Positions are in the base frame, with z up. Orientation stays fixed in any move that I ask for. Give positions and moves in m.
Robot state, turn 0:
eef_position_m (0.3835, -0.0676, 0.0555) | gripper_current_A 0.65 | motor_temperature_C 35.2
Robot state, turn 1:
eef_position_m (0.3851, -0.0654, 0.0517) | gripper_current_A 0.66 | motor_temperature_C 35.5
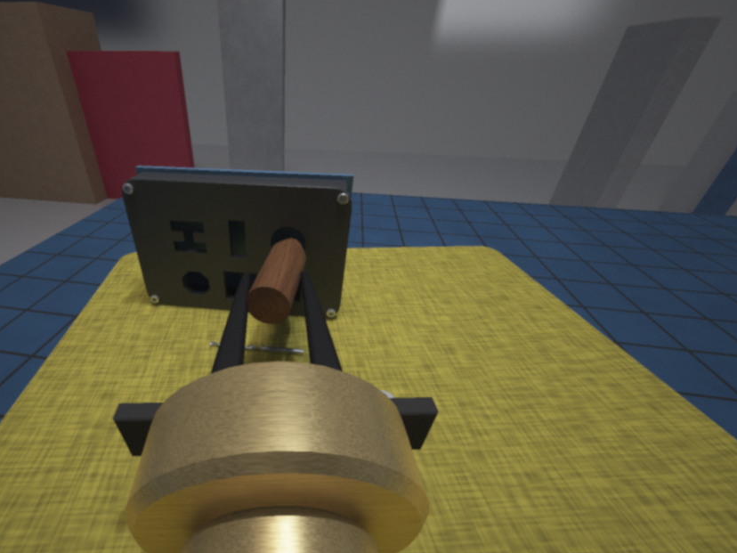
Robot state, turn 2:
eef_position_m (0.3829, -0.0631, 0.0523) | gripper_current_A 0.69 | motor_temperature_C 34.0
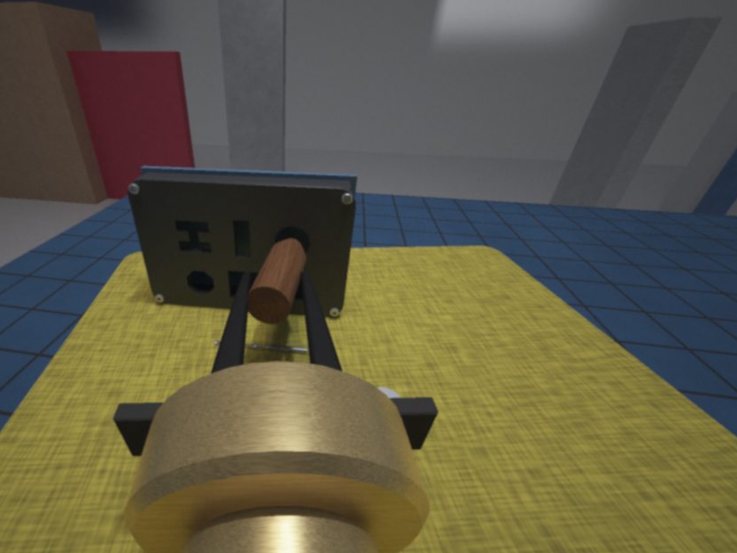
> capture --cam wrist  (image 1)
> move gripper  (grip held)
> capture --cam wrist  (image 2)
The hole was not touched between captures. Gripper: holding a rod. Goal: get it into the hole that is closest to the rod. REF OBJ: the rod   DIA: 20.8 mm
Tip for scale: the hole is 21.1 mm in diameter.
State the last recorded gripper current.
0.69 A
